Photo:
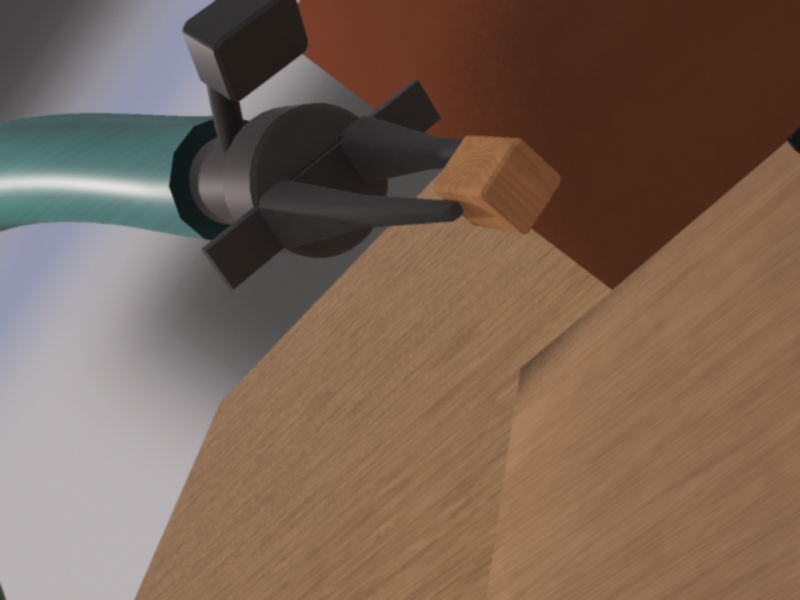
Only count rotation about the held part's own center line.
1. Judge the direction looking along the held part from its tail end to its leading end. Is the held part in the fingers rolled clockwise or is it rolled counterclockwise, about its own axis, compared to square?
Clockwise

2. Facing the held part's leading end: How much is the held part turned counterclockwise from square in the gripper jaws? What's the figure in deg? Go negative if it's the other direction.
18

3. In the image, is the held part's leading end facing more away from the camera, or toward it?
Toward

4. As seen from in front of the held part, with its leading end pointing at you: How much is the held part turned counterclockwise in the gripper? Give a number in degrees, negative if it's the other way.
18

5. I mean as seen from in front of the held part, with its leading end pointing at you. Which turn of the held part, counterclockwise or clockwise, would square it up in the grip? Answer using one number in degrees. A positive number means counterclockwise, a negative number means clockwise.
-18
